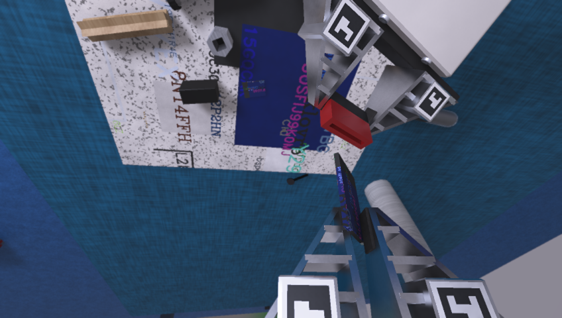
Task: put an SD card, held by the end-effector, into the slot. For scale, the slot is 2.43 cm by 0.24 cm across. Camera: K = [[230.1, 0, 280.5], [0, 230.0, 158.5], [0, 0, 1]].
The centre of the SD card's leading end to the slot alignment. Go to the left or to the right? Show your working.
Leading end at (344, 166), slot at (347, 134)
Gap along the axis ≈ 22.3 mm
Pushed straight in, it lands at (340, 130)
Its miss has a component of 6.4 px to the left
Scale that way ≈ 2.0 px/mm
Offset = 6.4 / 2.0 = 3.2 mm
=> right

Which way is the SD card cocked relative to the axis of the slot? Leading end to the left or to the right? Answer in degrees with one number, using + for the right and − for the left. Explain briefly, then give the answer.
Leading end at (344, 166)
30 mm back along its center line: (355, 231)
If it were straight, that would be at (351, 231)
The difference has a component of 3.2 px to the right
At about 2.71 px/mm, that's 3.2 / 2.71 = 1.2 mm
Its back end leans asin(1.2 / 30) = 2° that way, so its leading end points to the left
=> -2

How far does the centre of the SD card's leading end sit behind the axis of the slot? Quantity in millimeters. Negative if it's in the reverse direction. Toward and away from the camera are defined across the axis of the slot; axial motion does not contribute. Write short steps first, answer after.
Leading end at (344, 166), slot at (347, 134)
Gap along the axis ≈ 22.3 mm
Pushed straight in, it lands at (340, 130)
Its miss has a component of 5.0 px toward the viewer
Scale that way ≈ 1.28 px/mm
Offset = 5.0 / 1.28 = 3.9 mm
=> -3.9

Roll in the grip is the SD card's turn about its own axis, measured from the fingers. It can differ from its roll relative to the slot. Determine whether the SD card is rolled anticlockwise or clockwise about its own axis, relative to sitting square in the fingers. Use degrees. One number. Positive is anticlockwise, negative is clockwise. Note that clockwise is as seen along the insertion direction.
29

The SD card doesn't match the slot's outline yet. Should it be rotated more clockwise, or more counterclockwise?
It should be rotated more counterclockwise.

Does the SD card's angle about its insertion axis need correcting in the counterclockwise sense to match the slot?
Yes.

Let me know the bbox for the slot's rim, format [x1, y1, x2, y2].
[328, 123, 364, 145]

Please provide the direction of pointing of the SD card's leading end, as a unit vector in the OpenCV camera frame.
[0.03, -0.81, 0.59]

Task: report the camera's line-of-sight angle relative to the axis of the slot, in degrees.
49°
